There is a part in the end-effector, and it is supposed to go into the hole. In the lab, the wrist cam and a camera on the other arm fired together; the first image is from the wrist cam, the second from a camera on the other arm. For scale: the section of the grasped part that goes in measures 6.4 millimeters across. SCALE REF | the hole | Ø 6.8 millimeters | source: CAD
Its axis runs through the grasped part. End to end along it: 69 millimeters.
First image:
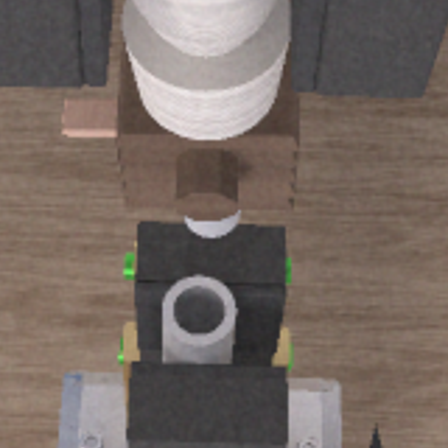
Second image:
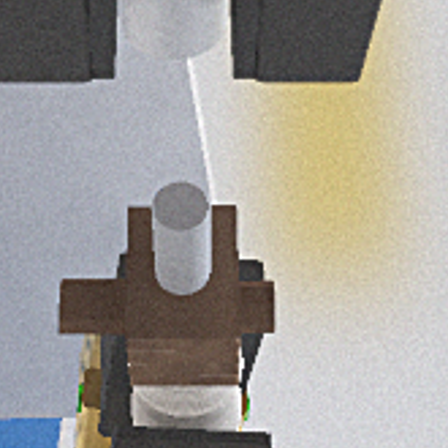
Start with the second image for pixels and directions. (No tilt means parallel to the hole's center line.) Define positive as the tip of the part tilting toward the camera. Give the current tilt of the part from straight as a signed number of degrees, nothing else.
2
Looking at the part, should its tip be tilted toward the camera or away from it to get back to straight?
away
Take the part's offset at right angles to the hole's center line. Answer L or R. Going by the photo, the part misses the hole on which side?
R
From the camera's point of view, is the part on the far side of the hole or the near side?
The near side
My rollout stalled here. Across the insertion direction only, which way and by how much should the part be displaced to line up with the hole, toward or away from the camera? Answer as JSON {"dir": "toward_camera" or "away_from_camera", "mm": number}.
{"dir": "away_from_camera", "mm": 1.0}
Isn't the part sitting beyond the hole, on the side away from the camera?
No
